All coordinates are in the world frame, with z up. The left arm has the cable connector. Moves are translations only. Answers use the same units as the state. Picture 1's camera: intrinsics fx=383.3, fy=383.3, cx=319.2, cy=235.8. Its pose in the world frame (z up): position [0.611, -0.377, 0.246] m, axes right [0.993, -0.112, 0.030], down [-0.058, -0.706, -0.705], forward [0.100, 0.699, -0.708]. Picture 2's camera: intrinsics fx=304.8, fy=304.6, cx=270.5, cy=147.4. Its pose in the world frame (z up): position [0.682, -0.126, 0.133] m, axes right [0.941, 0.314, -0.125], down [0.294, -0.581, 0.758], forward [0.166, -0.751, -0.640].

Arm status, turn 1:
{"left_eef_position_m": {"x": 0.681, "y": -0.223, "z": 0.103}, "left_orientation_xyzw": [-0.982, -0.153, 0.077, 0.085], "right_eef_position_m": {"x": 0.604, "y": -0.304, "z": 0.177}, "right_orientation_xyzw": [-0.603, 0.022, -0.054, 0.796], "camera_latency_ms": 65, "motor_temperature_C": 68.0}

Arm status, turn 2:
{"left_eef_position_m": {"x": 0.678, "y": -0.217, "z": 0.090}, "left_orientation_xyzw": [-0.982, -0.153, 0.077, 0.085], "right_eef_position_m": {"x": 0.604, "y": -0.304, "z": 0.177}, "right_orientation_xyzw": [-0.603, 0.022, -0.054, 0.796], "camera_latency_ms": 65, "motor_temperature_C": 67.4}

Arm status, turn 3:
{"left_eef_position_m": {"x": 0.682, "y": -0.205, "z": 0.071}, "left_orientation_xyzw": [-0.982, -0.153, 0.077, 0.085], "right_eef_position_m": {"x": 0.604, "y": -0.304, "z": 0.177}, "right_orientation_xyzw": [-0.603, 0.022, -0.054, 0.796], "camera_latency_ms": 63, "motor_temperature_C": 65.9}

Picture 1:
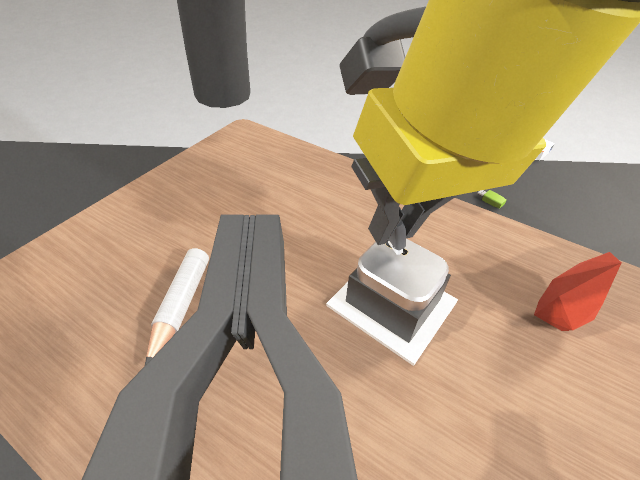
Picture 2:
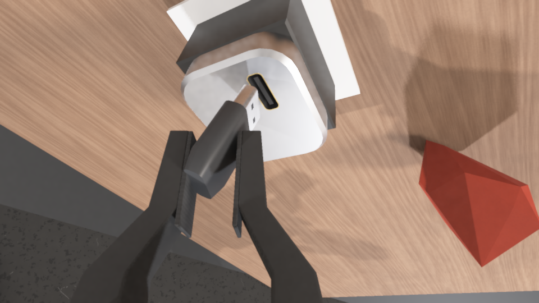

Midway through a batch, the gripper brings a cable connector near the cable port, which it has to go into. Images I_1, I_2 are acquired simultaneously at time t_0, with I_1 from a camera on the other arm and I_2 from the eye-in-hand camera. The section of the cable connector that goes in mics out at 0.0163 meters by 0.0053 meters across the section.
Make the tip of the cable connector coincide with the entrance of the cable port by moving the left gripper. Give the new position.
{"x": 0.685, "y": -0.203, "z": 0.066}

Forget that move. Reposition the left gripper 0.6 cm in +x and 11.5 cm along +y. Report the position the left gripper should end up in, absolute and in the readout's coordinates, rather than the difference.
{"x": 0.688, "y": -0.090, "z": 0.071}
